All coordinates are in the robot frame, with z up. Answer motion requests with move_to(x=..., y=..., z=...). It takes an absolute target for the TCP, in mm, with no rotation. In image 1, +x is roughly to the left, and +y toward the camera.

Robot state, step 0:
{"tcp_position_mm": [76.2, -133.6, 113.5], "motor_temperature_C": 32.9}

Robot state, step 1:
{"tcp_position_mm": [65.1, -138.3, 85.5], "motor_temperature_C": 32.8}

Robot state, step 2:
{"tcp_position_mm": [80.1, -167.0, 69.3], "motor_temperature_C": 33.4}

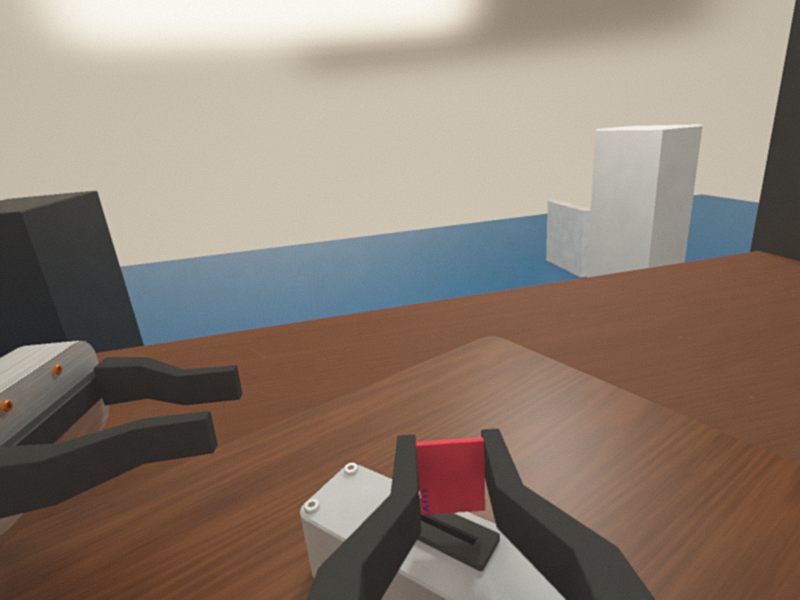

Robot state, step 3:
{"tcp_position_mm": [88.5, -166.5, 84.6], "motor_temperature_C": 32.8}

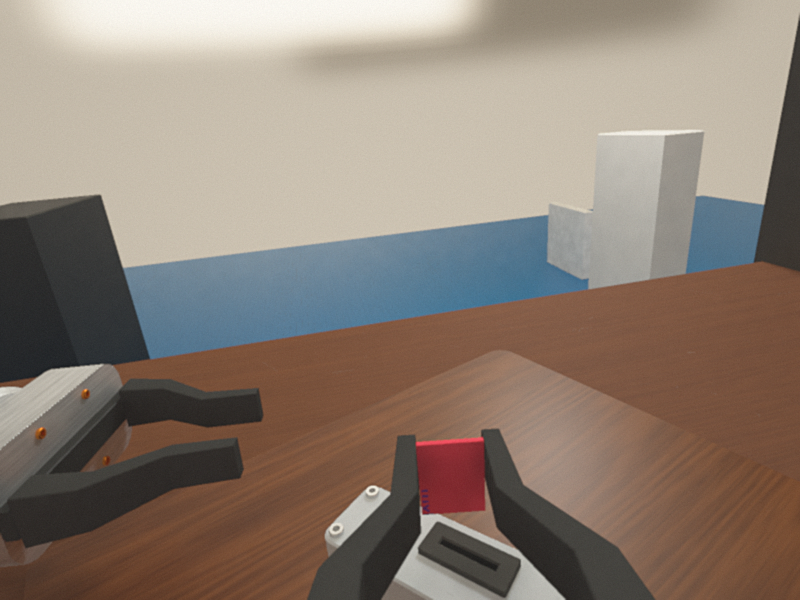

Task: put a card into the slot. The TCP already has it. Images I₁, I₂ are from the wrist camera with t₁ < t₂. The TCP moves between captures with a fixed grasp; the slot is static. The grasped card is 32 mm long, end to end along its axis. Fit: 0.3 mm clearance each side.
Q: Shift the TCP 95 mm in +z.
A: move_to(x=88.5, y=-166.5, z=179.6)
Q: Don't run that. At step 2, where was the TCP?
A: [80.1, -167.0, 69.3]
